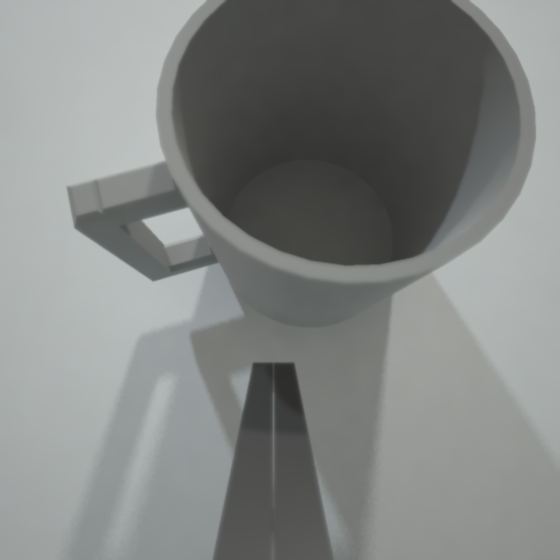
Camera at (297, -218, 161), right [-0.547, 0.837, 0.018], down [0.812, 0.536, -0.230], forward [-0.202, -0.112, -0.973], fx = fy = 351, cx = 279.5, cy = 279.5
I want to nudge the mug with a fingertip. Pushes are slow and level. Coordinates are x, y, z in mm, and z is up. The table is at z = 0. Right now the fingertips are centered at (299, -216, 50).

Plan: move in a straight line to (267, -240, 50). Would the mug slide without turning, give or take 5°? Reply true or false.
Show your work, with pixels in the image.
The push goes from (273, 371) to (267, 249).
In the image, it goes mostly up.
The center of mass is at (303, 206). Projected to the push's height, it's at (306, 192).
The push's line passes left of the center of mass.
Pushing up, left of the center of mass, turns it clockwise.
Answer: false

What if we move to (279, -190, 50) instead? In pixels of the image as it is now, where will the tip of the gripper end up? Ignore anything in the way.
(380, 364)

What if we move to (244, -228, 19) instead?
(320, 242)
